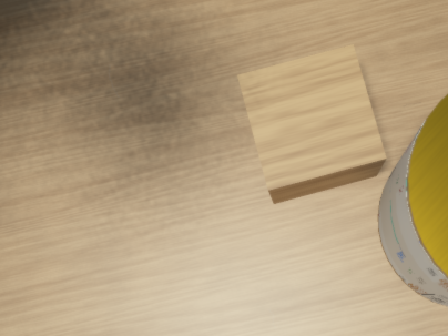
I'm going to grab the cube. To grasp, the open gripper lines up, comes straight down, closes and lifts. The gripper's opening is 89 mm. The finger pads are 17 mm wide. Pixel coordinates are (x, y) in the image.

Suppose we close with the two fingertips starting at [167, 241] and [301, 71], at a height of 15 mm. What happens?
A finger hits the cube on the way in.
